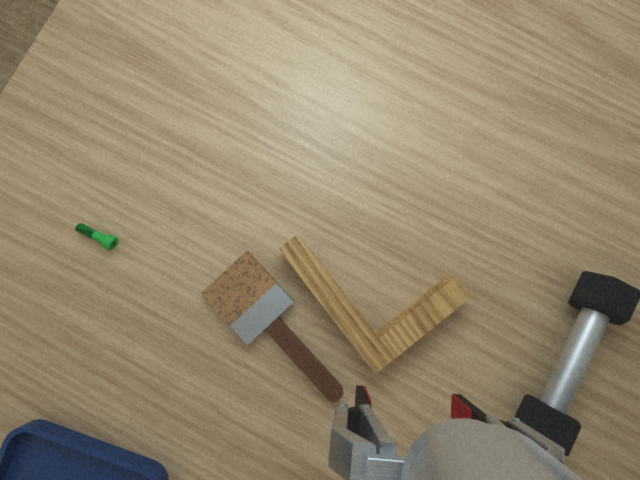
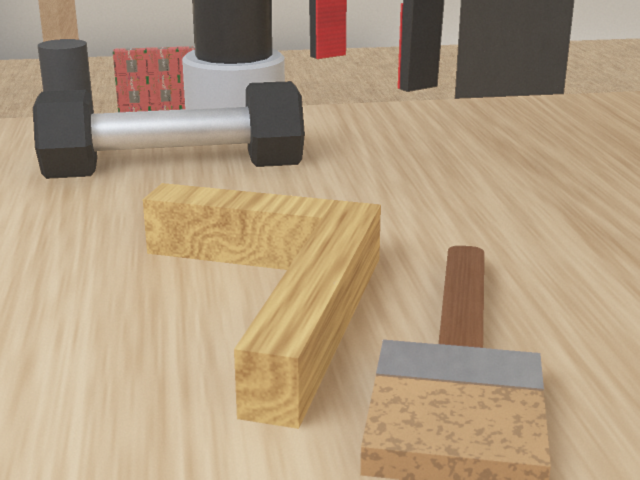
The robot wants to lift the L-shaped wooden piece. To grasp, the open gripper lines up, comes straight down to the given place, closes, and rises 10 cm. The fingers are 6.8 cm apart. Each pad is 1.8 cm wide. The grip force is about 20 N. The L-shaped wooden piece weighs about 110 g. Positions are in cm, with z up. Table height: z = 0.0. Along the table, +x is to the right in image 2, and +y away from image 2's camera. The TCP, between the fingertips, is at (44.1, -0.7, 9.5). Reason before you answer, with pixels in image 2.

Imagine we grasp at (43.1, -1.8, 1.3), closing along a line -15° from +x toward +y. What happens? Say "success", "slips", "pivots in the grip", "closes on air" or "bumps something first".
Open fingertips: (285, 226) and (414, 239)
Their height above the table: 1.3 cm
Way in: a finger hits the L-shaped wooden piece at (284, 195).
Answer: bumps something first
